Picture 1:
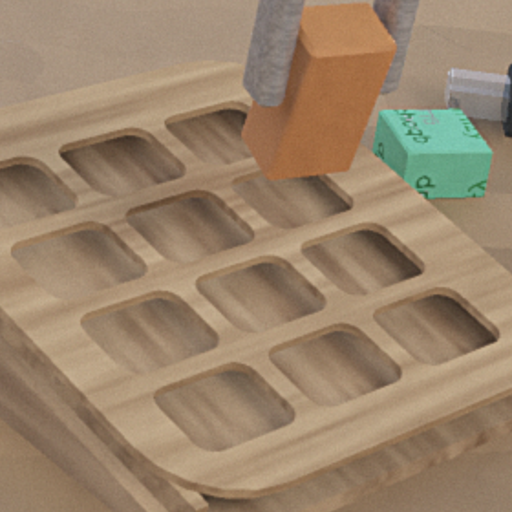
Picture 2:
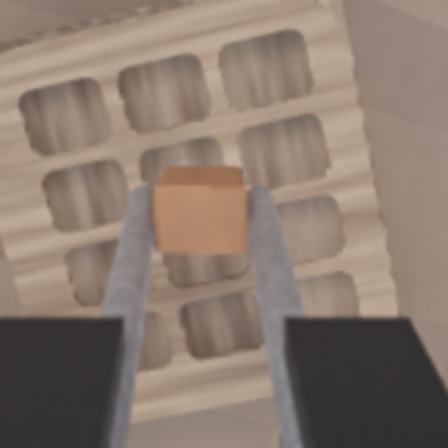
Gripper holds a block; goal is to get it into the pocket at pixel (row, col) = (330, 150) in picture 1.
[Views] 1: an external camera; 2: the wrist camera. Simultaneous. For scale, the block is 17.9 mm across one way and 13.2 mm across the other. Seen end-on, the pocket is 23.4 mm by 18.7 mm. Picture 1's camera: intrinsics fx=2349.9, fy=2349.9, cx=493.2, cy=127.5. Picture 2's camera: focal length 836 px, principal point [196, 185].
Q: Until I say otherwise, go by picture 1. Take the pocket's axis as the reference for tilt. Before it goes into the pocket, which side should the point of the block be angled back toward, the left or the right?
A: It should be angled back toward the right.

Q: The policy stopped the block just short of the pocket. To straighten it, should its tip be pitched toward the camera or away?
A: Its tip should be pitched toward the camera.

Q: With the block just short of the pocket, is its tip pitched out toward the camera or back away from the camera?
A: Back away from the camera

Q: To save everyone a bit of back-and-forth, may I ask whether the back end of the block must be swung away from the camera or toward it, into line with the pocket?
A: Away

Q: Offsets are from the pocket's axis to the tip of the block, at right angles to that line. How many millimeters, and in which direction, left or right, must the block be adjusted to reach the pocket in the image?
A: 16.6 mm, left

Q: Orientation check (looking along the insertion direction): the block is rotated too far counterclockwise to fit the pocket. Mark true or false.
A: False

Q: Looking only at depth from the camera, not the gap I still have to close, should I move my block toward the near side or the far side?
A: Toward the near side.

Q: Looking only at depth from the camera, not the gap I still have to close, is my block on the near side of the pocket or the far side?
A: It's on the far side.

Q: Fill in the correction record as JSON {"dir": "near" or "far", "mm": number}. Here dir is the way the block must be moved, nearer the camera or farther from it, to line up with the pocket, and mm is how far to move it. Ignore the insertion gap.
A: {"dir": "near", "mm": 12.3}
